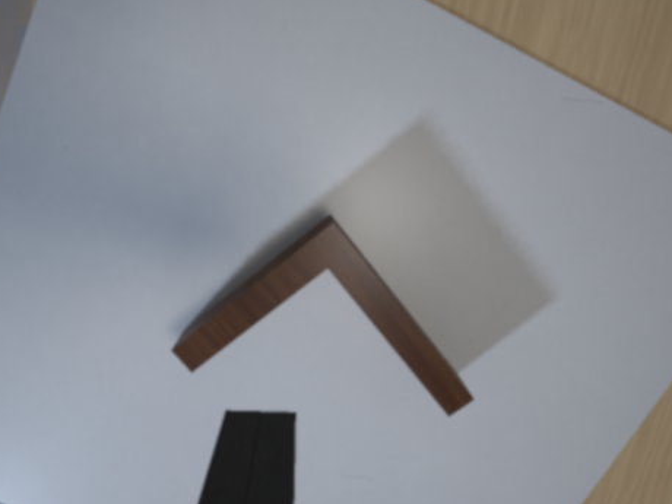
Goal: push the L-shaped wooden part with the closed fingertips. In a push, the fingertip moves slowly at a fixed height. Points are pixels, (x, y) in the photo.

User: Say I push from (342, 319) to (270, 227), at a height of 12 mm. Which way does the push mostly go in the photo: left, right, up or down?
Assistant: up

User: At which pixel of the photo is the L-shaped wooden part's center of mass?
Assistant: (329, 308)

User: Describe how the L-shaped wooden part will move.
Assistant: It slides along with almost no turn.
